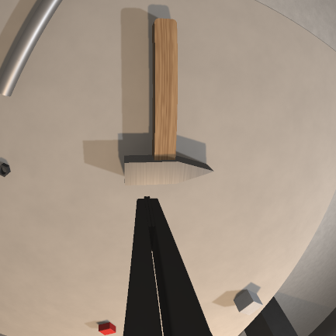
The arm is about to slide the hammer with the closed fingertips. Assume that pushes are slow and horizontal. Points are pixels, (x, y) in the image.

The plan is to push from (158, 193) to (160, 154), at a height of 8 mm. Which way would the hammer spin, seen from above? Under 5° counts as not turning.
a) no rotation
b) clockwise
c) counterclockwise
a
